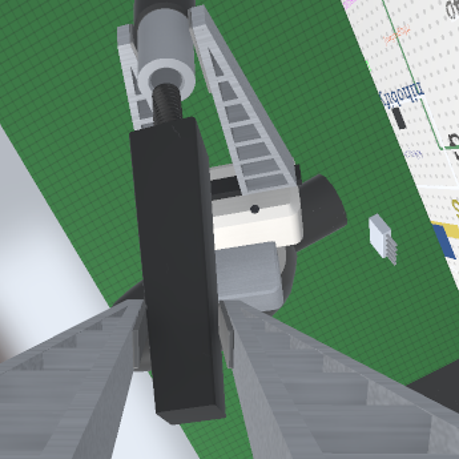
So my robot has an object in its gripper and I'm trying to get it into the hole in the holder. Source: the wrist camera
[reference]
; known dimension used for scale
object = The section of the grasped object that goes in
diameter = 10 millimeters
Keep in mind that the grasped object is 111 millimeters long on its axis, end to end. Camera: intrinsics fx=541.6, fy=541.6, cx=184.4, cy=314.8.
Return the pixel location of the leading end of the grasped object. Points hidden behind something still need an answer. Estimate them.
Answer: (166, 93)

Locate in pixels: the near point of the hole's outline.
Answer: (166, 69)

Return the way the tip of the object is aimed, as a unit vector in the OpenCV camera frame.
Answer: [-0.07, -0.91, 0.41]

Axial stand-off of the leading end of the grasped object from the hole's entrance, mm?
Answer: 8.4 mm

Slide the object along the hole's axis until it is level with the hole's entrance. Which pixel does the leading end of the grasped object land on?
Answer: (165, 75)

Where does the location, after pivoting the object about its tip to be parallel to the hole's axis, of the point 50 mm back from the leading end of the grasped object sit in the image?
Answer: (168, 217)

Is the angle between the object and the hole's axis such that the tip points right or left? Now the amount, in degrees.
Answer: Left, 2.6°

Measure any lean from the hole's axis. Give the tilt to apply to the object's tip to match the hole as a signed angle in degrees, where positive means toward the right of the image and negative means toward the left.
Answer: +2.6°

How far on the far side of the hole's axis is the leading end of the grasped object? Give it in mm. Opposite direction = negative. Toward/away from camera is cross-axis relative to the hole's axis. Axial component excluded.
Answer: -2.9
